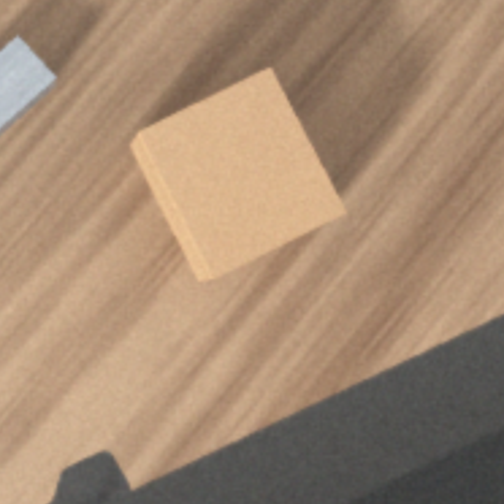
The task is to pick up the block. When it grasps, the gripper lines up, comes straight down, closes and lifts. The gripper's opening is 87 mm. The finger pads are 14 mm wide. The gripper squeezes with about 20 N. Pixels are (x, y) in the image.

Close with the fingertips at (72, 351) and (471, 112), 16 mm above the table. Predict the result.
It's held firmly, and lifts cleanly.
